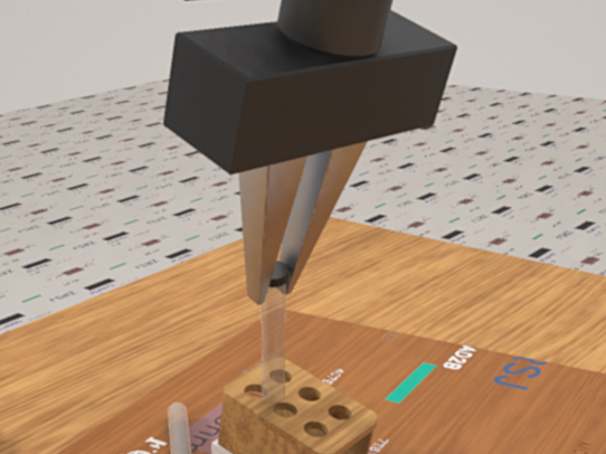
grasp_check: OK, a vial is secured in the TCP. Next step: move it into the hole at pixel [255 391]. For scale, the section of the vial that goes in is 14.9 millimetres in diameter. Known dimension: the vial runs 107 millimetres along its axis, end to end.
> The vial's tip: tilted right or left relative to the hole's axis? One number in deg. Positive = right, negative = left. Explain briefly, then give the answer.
Tip at (273, 396)
50 mm back along its center line: (273, 340)
If it were straight, that would be at (283, 334)
The difference has a component of 9.3 px left
At about 1.58 px/mm, that's 9.3 / 1.58 = 5.9 mm
Its tail end leans asin(5.9 / 50) = 7° that way, so its tip points right
Answer: 7
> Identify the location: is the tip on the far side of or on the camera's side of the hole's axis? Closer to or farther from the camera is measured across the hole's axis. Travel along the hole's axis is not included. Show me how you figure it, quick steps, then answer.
Tip at (273, 396), hole at (255, 391)
Gap along the axis ≈ 5.4 mm
Pushed straight in, it lands at (272, 402)
Its miss has a component of 8.9 px towards the camera
Scale that way ≈ 0.91 px/mm
Offset = 8.9 / 0.91 = 9.8 mm
Answer: camera's side
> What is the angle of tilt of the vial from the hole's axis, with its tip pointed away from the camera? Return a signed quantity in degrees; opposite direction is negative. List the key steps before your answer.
If it were straight, the vial would be seen about 53° from end-on
It's seen about 45° from end-on
Its tail end leans 53 - 45 = 8° towards the camera, so its tip points away from the camera
Answer: 8
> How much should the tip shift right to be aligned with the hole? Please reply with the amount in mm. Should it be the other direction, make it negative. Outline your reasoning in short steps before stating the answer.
Tip at (273, 396), hole at (255, 391)
Gap along the axis ≈ 5.4 mm
Pushed straight in, it lands at (272, 402)
Its miss has a component of 18.4 px right
Scale that way ≈ 1.49 px/mm
Offset = 18.4 / 1.49 = 12.3 mm
Answer: -12.3
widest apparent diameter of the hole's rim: 24 px
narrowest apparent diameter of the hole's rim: 14 px
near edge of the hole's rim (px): (254, 398)
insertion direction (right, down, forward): [-0.16, 0.85, 0.51]
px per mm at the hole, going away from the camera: 0.9
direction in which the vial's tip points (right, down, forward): [-0.03, 0.78, 0.63]
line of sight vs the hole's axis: 53°
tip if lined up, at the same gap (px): (256, 384)
